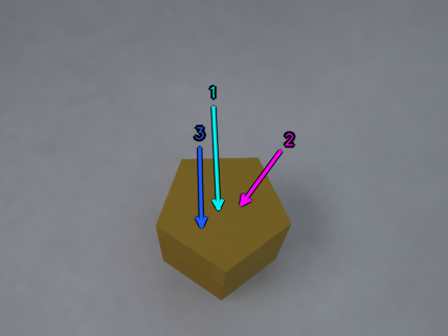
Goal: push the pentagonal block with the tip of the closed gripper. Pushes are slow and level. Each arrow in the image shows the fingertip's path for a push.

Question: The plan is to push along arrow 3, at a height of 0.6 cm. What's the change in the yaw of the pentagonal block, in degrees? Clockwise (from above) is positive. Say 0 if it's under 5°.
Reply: -27
